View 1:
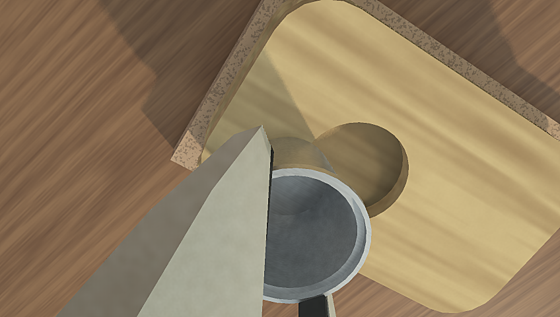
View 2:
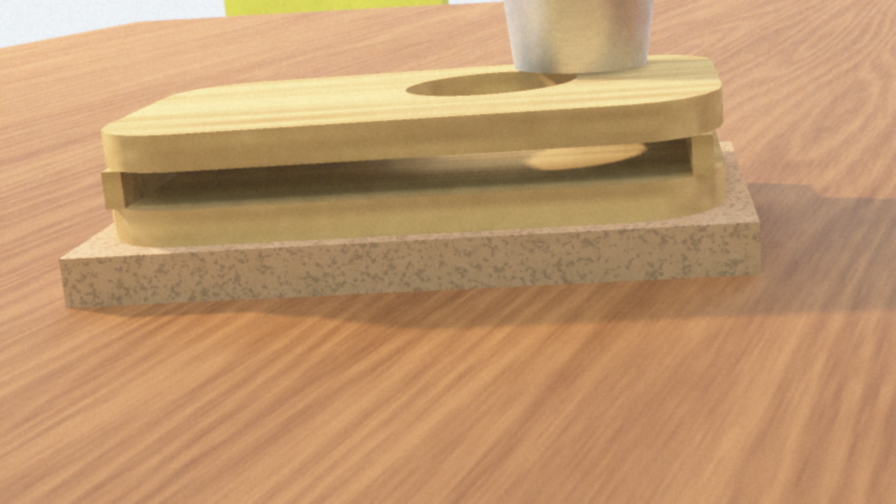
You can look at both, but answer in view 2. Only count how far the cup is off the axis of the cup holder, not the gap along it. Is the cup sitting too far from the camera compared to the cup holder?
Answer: Yes
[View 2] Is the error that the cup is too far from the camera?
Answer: Yes
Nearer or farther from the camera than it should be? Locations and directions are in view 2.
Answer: farther
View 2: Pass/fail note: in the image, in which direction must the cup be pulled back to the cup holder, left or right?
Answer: Left
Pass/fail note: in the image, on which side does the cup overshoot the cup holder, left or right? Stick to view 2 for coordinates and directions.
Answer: Right
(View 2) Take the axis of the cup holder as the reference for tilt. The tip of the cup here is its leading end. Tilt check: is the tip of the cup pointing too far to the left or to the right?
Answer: left
